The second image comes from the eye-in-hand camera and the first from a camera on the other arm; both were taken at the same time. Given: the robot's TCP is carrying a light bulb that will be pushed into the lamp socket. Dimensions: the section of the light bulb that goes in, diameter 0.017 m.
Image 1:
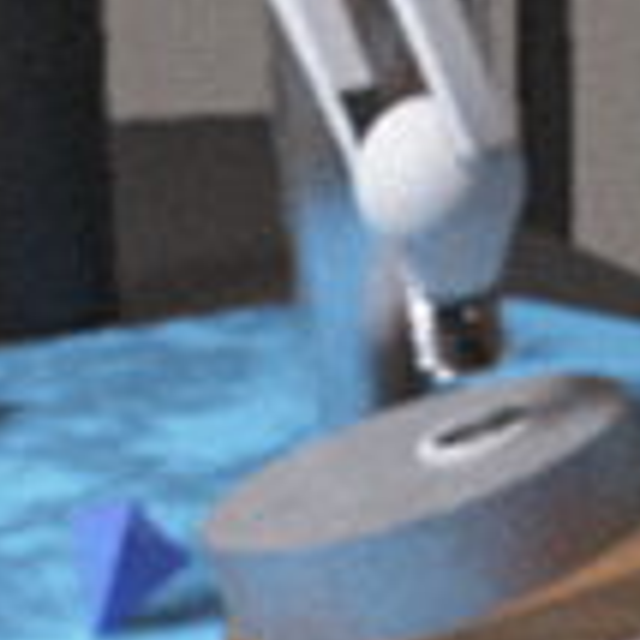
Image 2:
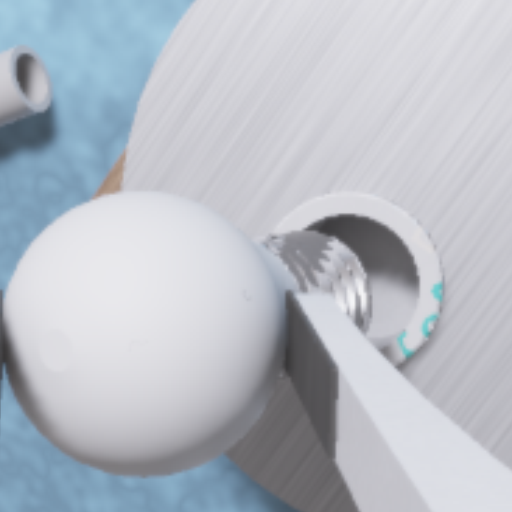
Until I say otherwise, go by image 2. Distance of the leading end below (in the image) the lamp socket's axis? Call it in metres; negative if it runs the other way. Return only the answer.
0.000

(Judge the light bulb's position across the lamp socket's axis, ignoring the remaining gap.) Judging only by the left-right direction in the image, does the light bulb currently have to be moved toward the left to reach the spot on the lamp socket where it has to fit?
No

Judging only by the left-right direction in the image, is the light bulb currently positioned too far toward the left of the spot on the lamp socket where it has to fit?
Yes

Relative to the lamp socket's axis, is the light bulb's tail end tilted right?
no

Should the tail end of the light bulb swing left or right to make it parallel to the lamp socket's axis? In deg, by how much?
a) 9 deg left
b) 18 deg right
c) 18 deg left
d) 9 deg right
b
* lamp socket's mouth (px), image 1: (477, 428)
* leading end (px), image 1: (463, 360)
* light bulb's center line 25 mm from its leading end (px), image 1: (447, 235)
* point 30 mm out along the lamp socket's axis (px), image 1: (427, 276)
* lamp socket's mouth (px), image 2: (347, 284)
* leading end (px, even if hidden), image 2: (312, 299)
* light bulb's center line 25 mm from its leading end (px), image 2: (198, 322)
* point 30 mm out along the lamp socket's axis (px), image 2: (301, 313)
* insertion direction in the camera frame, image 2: [0.34, -0.05, 0.94]
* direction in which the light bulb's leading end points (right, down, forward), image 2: [0.62, -0.05, 0.78]
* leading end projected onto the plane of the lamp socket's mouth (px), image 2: (332, 288)
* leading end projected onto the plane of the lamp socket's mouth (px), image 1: (485, 428)

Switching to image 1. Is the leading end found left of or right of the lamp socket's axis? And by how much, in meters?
0.001 m right
